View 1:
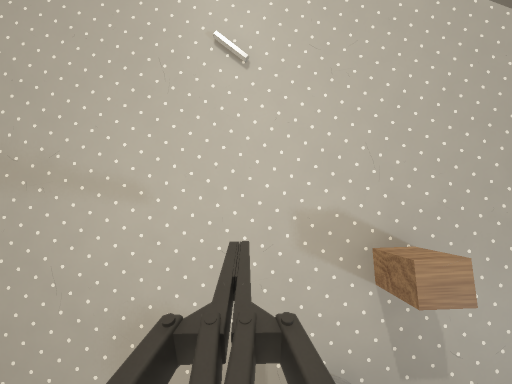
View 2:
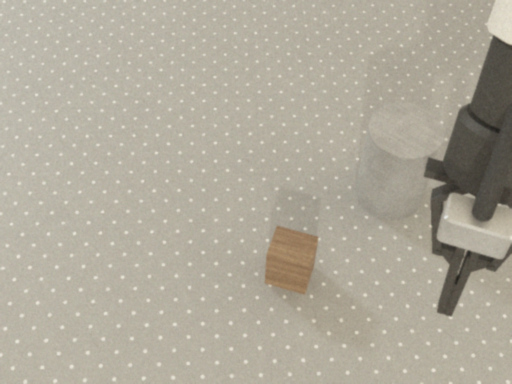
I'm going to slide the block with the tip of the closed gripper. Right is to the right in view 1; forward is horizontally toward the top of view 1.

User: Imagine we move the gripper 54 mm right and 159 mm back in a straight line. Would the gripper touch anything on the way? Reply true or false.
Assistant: true
